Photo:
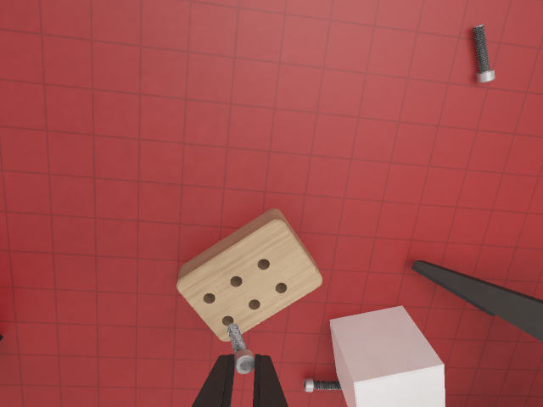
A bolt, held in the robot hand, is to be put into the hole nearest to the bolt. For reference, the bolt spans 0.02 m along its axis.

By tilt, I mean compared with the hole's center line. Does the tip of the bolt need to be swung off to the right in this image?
Yes.
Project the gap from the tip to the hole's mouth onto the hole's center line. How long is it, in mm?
26 mm
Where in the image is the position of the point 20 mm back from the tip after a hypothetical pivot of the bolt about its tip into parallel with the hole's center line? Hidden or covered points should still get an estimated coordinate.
(233, 369)
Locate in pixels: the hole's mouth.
(236, 281)
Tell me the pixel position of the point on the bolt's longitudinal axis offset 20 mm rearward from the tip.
(245, 364)
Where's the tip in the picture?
(232, 328)
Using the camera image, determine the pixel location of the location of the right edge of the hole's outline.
(242, 281)
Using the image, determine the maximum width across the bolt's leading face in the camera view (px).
12 px
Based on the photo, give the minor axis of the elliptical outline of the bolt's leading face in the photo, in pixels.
10 px
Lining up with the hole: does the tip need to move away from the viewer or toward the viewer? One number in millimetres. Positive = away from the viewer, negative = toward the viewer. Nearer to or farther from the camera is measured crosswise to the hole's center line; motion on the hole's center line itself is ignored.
-3
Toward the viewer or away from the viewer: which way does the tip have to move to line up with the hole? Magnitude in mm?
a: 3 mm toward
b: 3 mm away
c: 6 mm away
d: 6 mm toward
a
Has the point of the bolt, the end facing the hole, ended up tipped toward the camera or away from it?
Away from it
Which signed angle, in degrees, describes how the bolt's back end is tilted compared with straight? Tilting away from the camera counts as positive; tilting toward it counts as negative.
-3.2°
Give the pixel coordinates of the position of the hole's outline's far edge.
(236, 286)
